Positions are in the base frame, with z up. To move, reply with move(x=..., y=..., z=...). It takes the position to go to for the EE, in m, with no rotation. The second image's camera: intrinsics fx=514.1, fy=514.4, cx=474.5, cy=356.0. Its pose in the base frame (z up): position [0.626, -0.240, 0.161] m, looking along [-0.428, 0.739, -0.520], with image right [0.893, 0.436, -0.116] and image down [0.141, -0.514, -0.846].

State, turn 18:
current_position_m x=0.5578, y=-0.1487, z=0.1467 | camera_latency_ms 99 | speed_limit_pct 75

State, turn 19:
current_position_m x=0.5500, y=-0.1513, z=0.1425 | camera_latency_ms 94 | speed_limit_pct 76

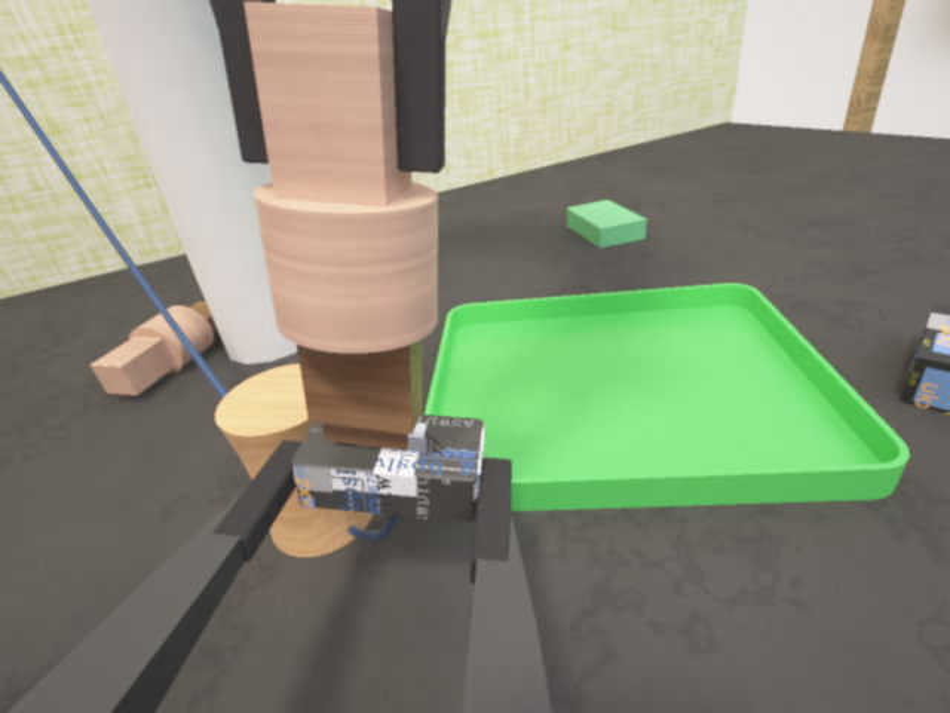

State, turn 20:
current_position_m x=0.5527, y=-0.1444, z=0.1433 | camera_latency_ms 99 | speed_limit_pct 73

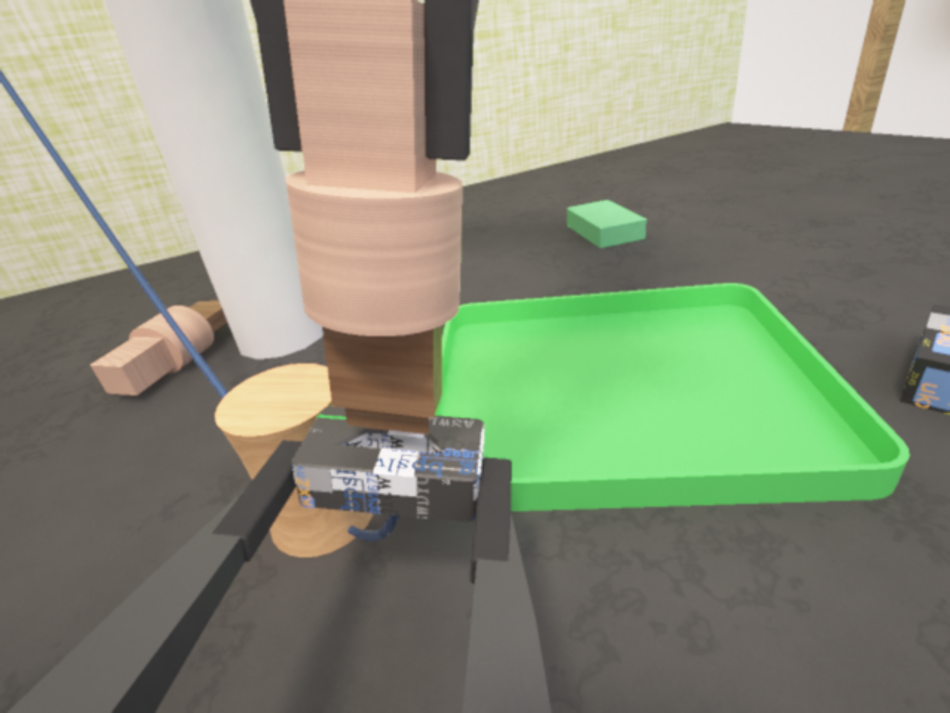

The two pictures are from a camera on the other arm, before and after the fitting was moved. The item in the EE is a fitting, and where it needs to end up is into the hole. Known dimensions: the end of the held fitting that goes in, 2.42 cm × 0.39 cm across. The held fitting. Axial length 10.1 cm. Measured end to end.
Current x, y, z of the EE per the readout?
x=0.5527, y=-0.1444, z=0.1433
